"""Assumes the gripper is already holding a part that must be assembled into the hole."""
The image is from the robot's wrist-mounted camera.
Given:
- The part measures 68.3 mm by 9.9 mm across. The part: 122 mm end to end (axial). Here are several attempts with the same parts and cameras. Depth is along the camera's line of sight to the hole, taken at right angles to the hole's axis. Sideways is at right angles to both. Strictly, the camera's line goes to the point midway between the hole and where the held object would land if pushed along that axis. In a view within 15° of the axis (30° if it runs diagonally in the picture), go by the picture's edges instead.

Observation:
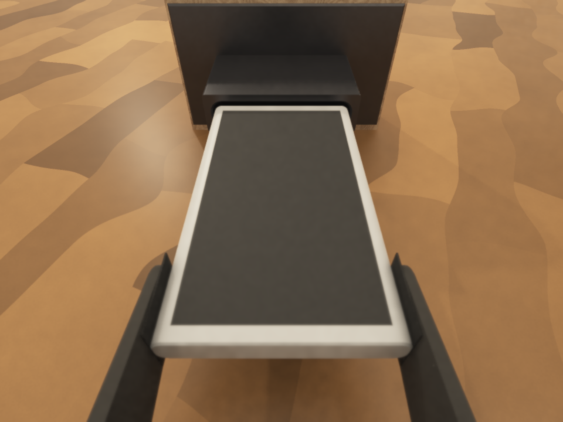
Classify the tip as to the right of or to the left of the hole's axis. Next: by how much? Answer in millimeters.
0 mm

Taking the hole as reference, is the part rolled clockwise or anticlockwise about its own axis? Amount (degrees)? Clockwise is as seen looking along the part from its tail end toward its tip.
0°

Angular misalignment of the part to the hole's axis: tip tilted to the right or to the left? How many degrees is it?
0°

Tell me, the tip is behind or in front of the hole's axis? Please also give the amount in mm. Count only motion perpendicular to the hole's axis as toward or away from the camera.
0 mm

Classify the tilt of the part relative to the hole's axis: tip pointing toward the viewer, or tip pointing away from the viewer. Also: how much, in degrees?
0°

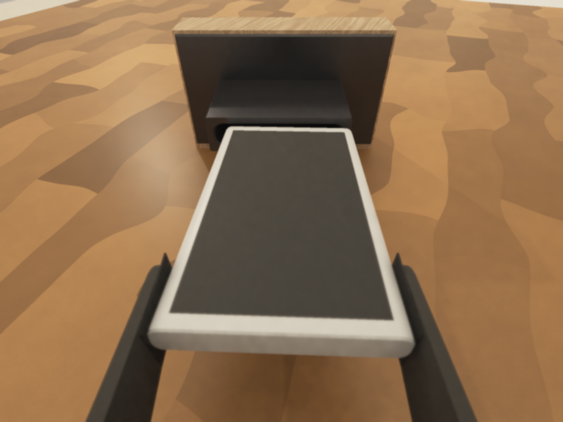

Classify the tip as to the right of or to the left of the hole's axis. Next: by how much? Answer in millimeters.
6 mm right

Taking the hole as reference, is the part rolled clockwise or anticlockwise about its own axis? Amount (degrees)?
0°

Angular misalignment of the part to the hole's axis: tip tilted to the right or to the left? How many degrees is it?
1° right

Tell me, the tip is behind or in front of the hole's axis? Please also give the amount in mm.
2 mm in front

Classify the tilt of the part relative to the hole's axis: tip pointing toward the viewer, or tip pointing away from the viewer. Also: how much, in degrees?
5° away

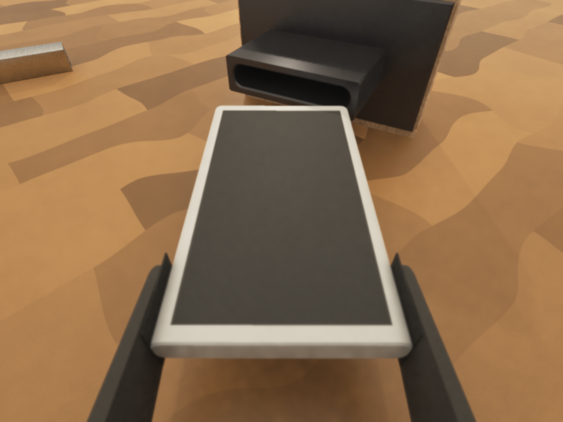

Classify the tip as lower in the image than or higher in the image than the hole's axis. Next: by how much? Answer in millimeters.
8 mm lower

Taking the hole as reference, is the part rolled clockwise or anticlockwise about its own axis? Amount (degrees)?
0°

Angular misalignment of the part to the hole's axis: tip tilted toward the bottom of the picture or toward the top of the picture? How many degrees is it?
20° up

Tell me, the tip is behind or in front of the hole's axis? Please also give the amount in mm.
1 mm in front

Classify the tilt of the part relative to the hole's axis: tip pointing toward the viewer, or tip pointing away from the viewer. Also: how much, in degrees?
19° away

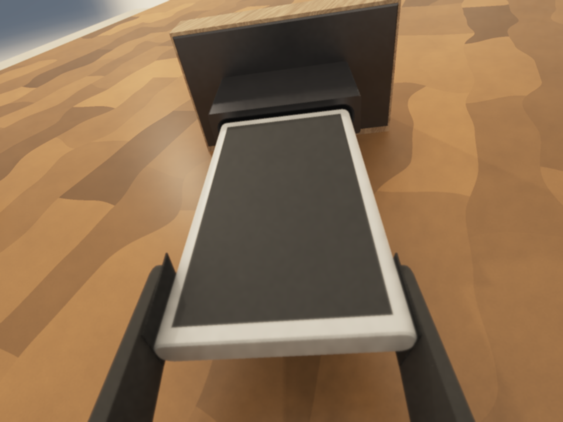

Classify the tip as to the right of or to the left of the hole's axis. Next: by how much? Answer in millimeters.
0 mm

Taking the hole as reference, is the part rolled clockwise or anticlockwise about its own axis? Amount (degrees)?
0°

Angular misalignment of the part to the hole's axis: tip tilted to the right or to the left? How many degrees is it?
0°

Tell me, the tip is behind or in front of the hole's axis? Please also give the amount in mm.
0 mm

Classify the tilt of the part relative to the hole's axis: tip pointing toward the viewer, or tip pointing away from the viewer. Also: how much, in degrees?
0°

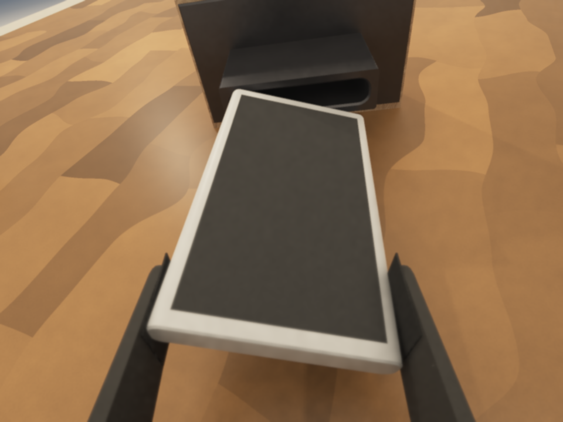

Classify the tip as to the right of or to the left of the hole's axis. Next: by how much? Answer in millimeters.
1 mm left

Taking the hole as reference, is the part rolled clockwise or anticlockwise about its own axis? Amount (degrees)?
18° clockwise

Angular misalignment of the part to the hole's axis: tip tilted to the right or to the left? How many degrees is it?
5° right

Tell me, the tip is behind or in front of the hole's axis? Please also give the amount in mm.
4 mm behind

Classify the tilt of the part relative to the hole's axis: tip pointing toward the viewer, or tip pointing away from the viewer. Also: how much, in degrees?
1° toward

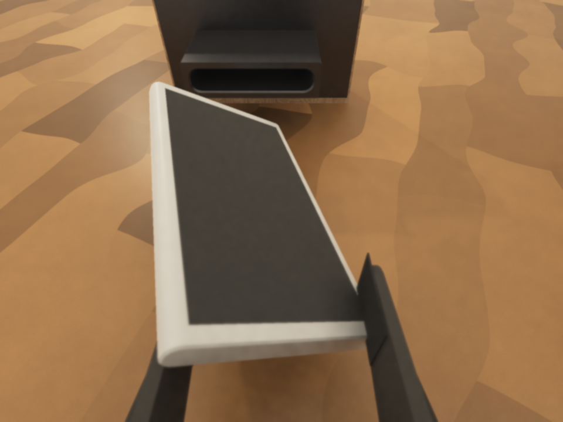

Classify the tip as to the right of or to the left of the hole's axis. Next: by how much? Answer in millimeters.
13 mm left

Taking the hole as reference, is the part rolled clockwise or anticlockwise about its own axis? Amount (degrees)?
30° clockwise

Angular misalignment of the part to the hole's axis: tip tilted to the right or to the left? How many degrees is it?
16° left

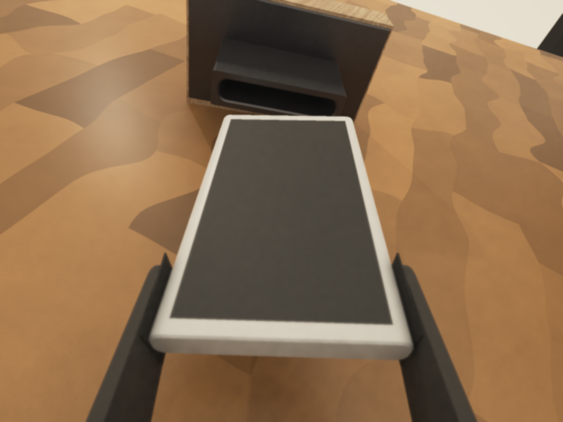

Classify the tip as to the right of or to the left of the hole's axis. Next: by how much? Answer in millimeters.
5 mm right

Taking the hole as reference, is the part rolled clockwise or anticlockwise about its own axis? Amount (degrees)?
12° anticlockwise

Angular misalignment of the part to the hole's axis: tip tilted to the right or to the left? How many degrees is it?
2° right

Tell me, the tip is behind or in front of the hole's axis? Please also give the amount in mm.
2 mm in front

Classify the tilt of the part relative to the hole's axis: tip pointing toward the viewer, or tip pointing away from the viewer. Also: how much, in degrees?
3° away
